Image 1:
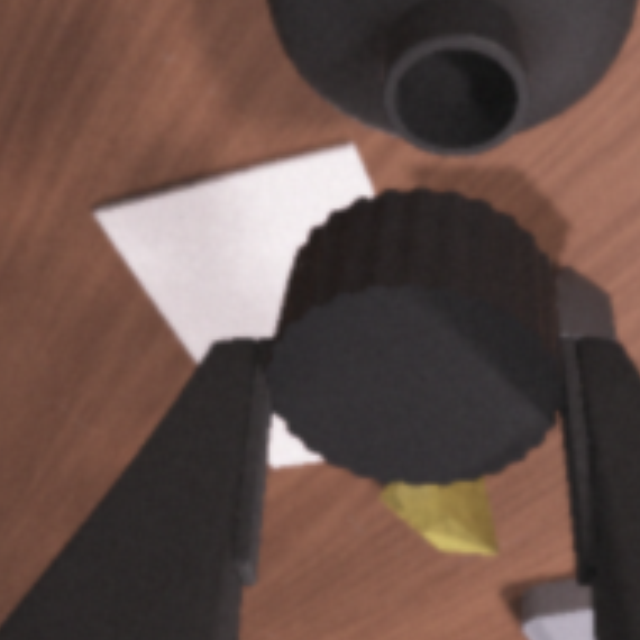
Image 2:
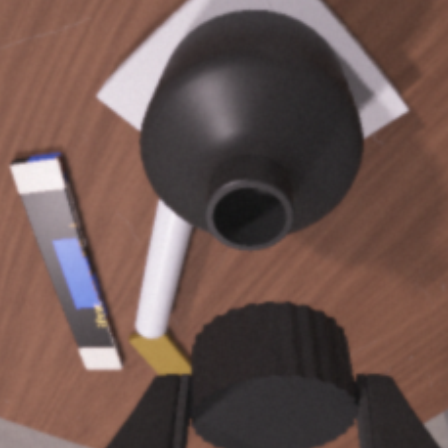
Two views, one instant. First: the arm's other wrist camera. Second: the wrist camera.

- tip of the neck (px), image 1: (456, 100)
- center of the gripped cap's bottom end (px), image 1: (422, 297)
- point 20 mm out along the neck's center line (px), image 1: (459, 199)
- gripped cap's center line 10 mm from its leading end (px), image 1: (415, 369)
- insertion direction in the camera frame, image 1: [0.02, -0.78, 0.62]
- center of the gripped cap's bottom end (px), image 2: (270, 351)
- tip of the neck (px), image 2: (249, 217)
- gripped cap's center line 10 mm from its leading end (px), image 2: (273, 402)
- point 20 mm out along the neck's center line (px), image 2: (247, 279)
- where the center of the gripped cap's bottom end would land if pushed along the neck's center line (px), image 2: (267, 223)
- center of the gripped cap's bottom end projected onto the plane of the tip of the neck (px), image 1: (425, 90)
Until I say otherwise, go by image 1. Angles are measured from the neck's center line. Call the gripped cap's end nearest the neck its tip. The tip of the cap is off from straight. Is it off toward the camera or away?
away
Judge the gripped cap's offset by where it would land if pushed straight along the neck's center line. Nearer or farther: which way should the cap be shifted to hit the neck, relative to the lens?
Farther
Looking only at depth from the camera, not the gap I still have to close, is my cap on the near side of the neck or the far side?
It's on the near side.
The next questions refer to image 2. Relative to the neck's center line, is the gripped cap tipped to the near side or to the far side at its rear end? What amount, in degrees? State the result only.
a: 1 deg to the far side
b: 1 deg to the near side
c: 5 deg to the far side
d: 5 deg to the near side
c
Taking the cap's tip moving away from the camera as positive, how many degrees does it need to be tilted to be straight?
5°
